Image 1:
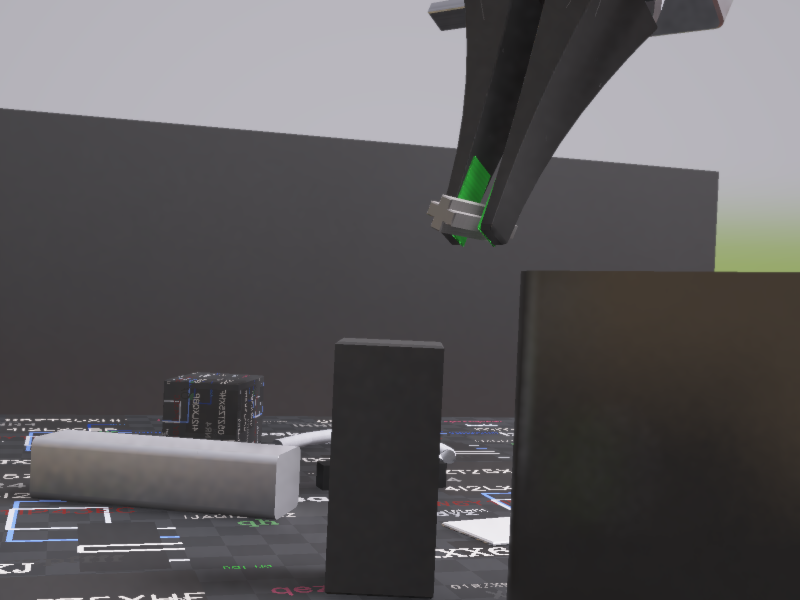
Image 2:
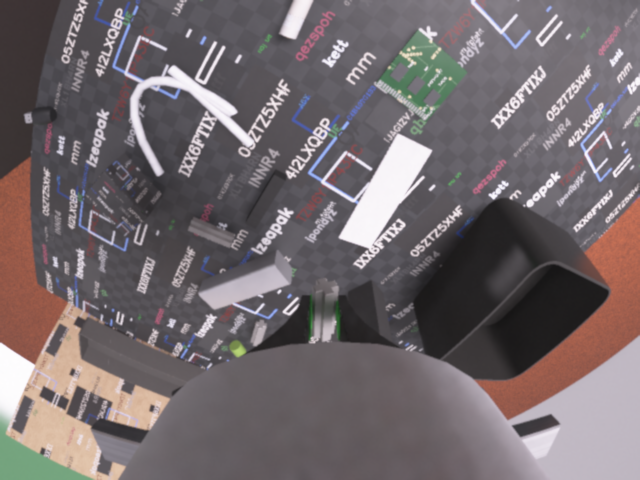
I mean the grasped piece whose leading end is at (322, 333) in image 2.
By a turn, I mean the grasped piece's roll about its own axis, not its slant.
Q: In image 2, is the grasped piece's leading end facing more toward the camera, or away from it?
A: Away
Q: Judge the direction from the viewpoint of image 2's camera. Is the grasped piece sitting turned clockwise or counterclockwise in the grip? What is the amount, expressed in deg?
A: Counterclockwise, 21°
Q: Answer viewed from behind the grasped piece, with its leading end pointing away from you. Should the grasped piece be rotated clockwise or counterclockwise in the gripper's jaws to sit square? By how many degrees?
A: Clockwise, 21°
